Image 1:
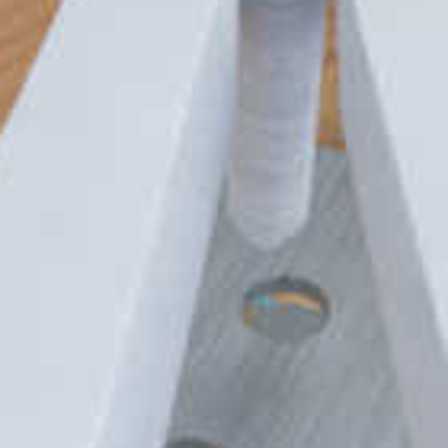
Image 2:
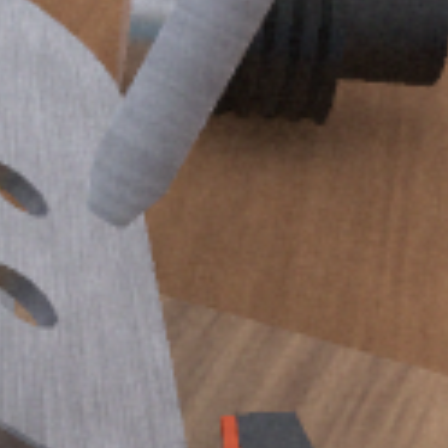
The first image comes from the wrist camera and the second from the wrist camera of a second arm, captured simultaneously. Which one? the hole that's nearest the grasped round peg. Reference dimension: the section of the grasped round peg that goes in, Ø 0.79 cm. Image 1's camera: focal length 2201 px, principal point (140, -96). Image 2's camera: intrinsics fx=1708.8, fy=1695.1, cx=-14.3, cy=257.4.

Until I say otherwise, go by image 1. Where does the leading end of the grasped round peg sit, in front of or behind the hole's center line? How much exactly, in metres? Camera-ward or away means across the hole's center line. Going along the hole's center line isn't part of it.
0.0000 m

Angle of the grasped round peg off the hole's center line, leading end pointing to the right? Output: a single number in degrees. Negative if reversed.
-2

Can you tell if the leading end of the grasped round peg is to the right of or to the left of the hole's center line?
left

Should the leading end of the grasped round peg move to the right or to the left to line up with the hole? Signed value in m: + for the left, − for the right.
-0.0020

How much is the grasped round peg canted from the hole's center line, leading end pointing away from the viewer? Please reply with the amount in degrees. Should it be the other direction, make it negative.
+15
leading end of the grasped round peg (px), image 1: (266, 229)
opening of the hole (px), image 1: (285, 308)
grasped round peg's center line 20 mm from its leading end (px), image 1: (273, 122)
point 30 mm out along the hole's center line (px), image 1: (287, 93)
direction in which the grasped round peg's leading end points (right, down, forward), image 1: [0.01, 0.62, 0.79]
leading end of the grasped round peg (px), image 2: (105, 217)
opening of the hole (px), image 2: (19, 295)
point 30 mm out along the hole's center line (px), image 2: (212, 68)
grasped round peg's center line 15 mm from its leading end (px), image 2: (180, 81)
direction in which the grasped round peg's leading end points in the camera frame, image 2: [-0.46, 0.86, 0.22]
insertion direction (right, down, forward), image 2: [-0.58, 0.71, 0.39]
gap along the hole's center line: 0.0116 m
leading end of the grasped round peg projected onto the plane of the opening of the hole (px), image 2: (34, 300)
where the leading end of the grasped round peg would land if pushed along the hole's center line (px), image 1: (266, 308)

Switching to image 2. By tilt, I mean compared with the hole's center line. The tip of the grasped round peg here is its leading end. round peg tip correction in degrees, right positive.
-11
